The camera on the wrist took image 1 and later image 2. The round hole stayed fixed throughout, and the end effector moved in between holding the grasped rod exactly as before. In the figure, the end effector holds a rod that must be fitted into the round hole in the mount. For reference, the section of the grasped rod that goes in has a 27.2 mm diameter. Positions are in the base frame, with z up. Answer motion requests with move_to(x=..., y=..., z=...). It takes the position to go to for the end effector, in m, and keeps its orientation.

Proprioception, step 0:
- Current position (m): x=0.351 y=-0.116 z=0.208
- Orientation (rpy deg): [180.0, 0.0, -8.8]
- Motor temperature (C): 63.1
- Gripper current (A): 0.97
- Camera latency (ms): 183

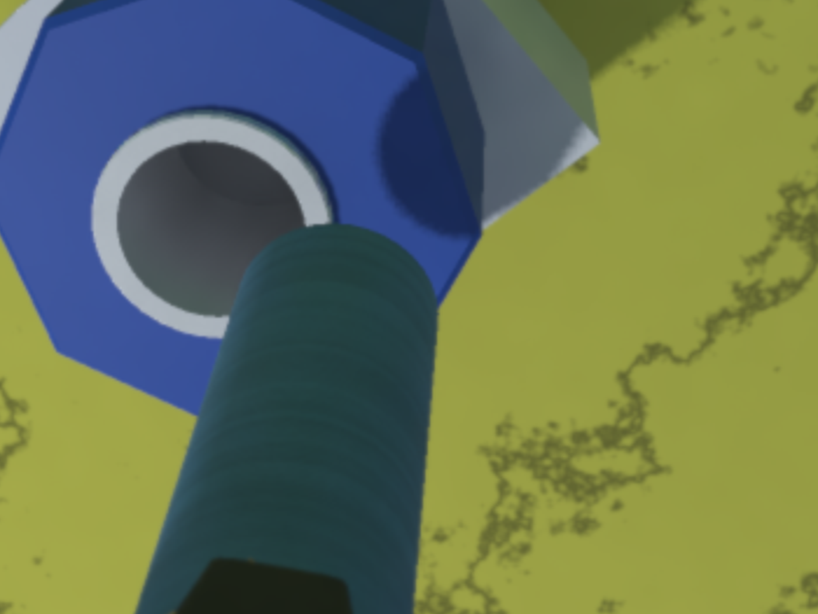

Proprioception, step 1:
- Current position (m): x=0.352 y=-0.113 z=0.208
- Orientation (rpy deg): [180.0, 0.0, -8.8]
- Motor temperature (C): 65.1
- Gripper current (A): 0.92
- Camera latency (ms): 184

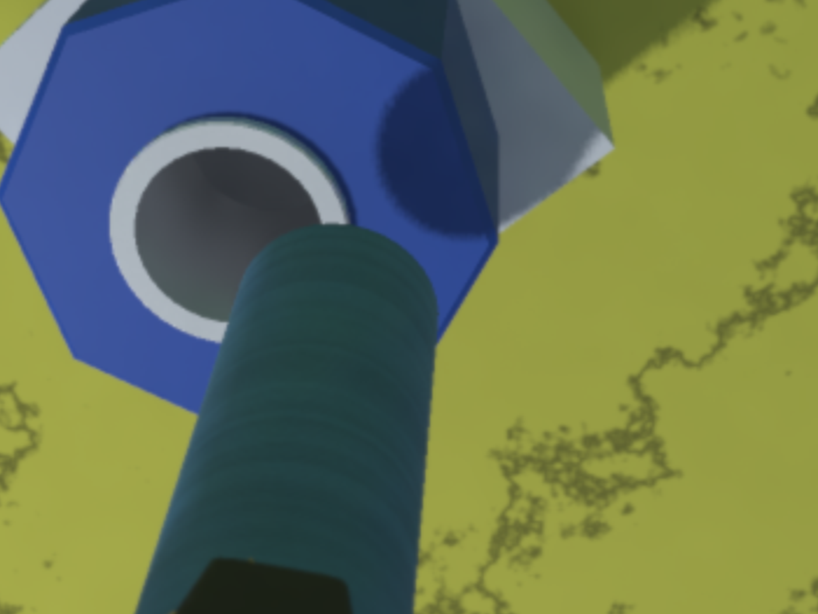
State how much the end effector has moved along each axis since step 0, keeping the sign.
x=0.001 y=0.003 z=0.000
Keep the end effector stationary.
move_to(x=0.352, y=-0.113, z=0.208)
